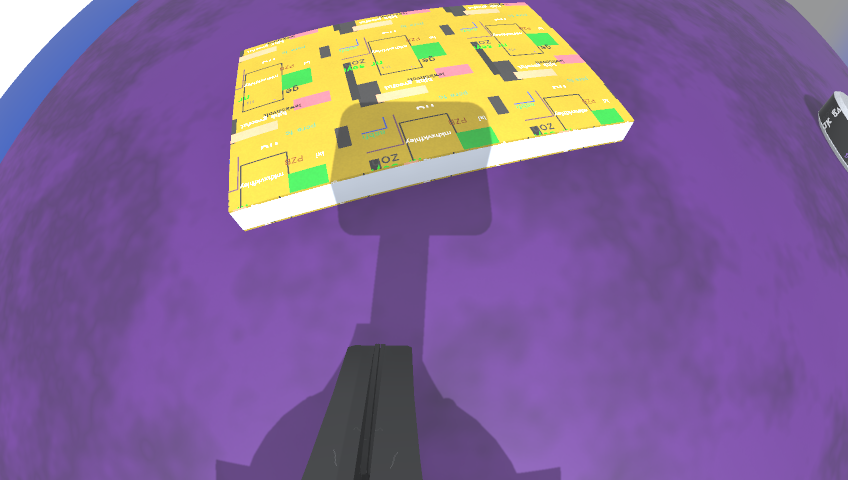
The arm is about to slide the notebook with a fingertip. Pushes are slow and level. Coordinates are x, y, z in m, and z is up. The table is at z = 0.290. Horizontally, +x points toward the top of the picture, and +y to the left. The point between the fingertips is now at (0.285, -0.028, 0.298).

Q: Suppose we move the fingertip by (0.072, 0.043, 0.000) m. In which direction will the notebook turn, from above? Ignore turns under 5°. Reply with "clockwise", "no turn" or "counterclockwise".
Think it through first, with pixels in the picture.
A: The push goes from (381, 353) to (274, 140).
In the picture, it goes mostly up.
The center of mass is at (417, 77).
The push's line passes left of the center of mass.
Pushing up, left of the center of mass, turns it clockwise.
Answer: clockwise

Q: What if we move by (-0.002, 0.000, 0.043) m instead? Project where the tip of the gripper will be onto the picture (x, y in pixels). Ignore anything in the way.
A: (347, 318)
